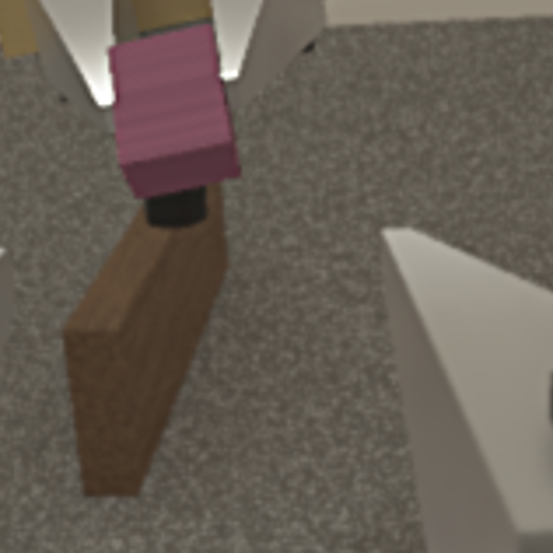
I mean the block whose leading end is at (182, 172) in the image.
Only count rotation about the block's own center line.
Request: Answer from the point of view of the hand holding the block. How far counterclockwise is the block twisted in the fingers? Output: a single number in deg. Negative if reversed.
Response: -1.9
